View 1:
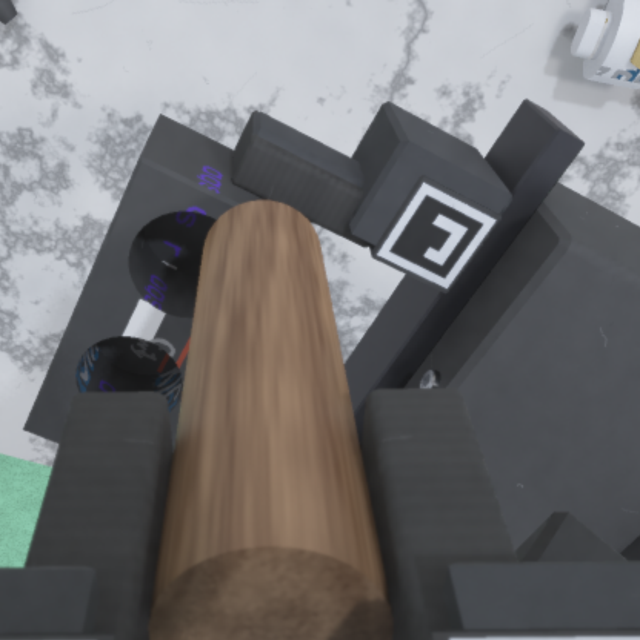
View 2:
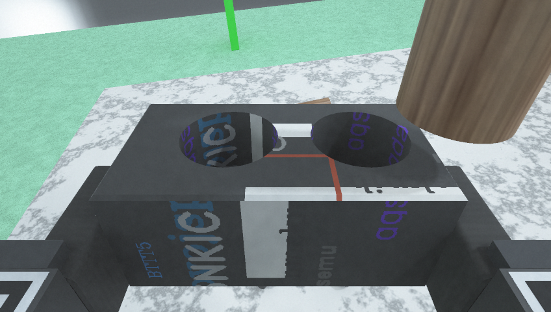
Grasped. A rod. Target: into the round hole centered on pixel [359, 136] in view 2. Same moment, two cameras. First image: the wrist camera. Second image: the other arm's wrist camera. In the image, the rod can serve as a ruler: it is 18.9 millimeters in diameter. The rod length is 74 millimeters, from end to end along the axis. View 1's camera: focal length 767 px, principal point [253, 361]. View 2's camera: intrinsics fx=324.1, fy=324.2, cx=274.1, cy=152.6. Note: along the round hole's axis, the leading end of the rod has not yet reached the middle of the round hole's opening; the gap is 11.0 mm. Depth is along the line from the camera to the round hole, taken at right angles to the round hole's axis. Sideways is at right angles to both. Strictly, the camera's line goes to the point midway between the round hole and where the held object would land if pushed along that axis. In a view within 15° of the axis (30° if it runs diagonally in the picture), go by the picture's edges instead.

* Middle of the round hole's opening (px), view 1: [187, 266]
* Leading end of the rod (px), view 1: [262, 257]
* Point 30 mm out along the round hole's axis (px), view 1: [167, 356]
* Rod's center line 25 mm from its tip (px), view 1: [264, 332]
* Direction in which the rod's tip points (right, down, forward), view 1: [0.00, -0.51, 0.86]
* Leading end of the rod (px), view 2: [453, 111]
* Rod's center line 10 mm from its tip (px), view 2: [477, 54]
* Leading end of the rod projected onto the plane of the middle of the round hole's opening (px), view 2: [433, 162]
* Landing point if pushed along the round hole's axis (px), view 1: [263, 230]

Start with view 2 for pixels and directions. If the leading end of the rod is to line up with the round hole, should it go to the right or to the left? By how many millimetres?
14.9 mm left

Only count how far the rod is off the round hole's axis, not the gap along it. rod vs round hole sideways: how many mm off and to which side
14.9 mm, right

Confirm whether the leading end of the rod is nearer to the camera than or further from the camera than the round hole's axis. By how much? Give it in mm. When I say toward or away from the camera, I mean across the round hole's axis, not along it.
2.8 mm nearer

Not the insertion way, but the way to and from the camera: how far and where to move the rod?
2.8 mm farther from the camera
